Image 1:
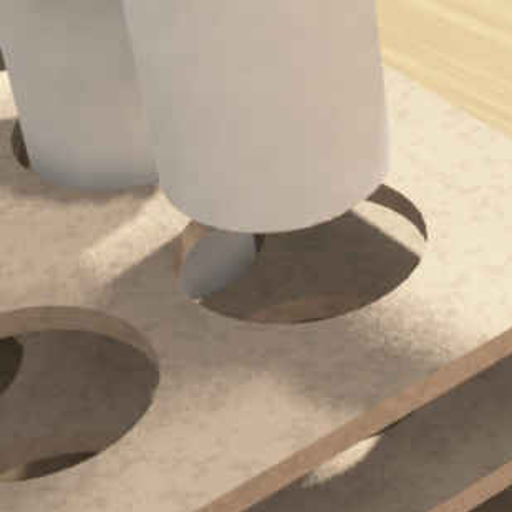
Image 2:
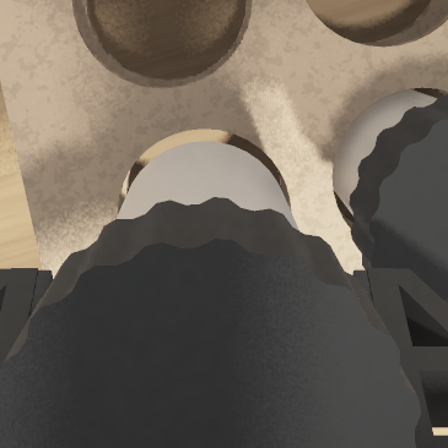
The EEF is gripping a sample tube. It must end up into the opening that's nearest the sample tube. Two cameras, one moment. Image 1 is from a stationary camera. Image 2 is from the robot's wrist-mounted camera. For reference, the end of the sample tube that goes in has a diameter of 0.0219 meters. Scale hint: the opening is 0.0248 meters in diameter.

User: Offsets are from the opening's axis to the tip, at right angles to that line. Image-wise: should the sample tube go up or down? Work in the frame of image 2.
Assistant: Down
